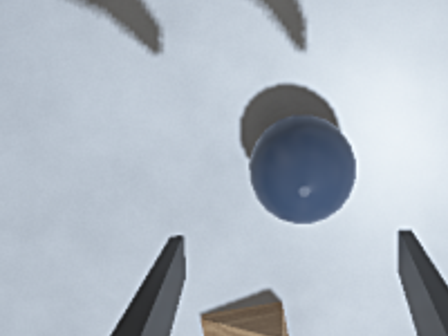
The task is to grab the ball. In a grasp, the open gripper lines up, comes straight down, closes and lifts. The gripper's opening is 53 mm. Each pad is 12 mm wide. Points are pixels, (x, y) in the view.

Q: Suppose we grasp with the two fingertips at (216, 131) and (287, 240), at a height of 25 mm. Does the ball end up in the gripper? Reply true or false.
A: false
